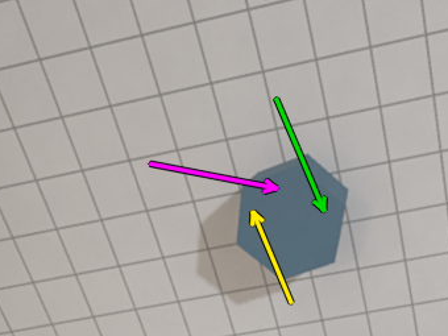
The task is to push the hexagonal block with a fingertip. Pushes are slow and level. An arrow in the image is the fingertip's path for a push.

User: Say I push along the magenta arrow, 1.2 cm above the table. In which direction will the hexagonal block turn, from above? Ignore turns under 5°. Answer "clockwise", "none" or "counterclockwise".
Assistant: clockwise
